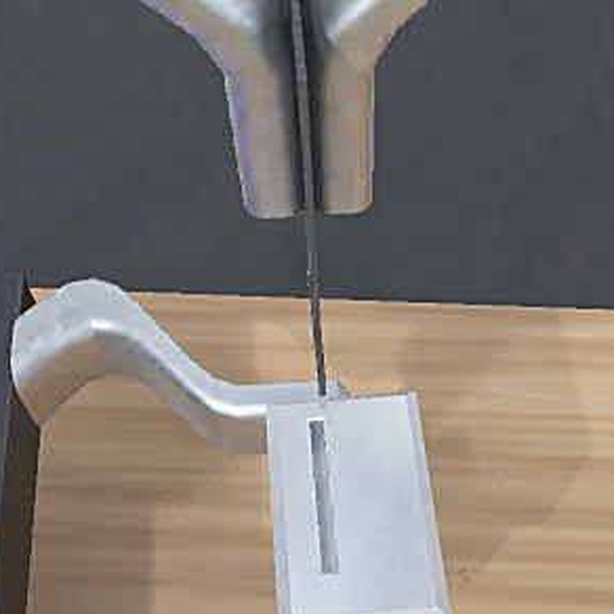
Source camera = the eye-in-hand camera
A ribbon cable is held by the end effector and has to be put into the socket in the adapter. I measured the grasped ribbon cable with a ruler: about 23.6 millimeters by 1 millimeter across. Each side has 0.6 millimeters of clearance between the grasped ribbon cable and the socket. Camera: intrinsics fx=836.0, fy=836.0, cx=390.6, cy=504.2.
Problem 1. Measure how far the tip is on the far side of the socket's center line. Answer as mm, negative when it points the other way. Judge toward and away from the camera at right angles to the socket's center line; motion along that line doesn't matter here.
+23.7
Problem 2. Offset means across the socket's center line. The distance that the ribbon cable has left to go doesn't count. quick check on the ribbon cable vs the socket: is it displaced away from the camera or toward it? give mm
away from the camera, 23.7 mm
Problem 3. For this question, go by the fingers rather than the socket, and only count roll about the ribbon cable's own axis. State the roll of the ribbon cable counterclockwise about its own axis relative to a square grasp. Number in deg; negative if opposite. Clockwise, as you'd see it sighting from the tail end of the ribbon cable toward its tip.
0
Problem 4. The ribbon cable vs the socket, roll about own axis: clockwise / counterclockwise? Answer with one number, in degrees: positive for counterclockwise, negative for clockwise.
0
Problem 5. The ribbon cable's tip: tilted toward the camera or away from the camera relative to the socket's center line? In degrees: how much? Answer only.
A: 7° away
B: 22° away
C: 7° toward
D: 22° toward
A
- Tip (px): (317, 338)
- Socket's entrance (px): (322, 492)
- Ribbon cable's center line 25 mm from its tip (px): (309, 230)
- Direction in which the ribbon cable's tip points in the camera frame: [-0.05, 0.34, 0.94]
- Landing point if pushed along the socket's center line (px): (318, 357)
